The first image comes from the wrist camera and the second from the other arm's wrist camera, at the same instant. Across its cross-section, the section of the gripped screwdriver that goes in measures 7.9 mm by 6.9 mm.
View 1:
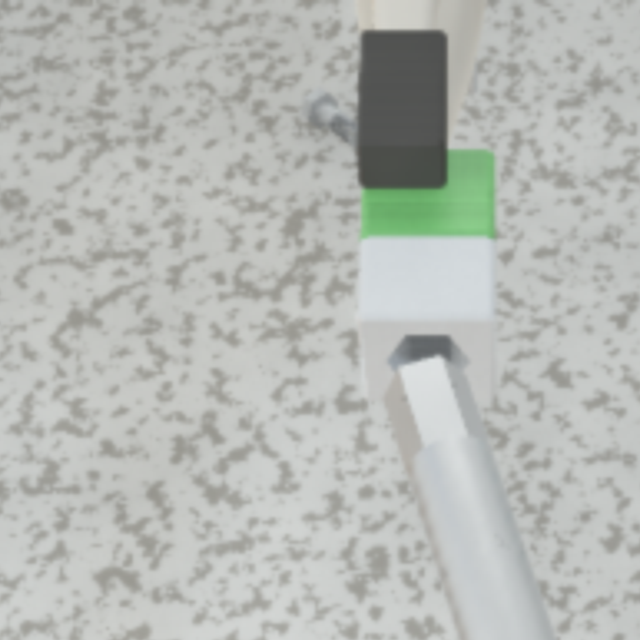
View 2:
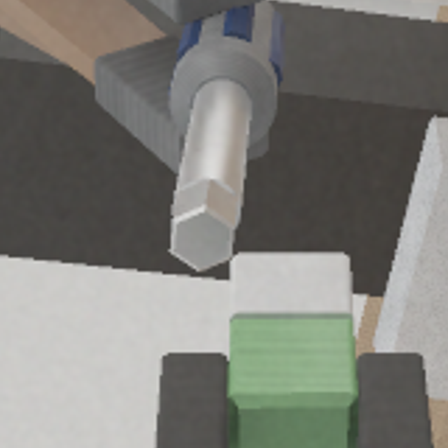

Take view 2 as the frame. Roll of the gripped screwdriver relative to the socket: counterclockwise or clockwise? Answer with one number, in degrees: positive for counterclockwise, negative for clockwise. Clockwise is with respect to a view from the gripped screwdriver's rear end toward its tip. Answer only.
6
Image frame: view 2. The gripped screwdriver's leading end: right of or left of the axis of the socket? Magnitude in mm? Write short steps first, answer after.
Tip at x=202, y=240, socket at x=290, y=303
Gap along the axis ≈ 11.8 mm
Pushed straight in, it lands at x=198, y=303
Its miss has a component of 91.6 px left
Scale that way ≈ 9.51 px/mm
Offset = 91.6 / 9.51 = 9.6 mm
Answer: left, 9.6 mm
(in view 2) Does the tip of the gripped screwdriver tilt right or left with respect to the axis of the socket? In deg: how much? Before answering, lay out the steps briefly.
Tip at x=202, y=240
50 mm back along its center line: x=221, y=115
If it were straight, that would be at x=212, y=26
The difference has a component of 9.0 px right
At about 7.47 px/mm, that's 9.0 / 7.47 = 1.2 mm
Its rear end leans asin(1.2 / 50) = 1° that way, so its tip points left
Answer: left, 1 degree
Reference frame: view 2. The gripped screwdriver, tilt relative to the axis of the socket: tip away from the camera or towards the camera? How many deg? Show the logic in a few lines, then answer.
Tip at x=202, y=240
50 mm back along its center line: x=221, y=115
If it were straight, that would be at x=212, y=26
The difference has a component of 82.7 px away from the camera
At about 6.54 px/mm, that's 82.7 / 6.54 = 12.6 mm
Its rear end leans asin(12.6 / 50) = 15° that way, so its tip points towards the camera
Answer: towards, 15 degrees
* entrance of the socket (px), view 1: x=428, y=361
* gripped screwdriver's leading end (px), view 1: x=423, y=383
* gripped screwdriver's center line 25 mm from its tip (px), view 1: x=494, y=599
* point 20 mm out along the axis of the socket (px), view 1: x=425, y=521
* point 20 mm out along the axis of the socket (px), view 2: x=288, y=199
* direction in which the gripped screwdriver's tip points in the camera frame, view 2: [0.00, 0.35, -0.94]
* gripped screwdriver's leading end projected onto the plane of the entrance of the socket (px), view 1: x=424, y=289
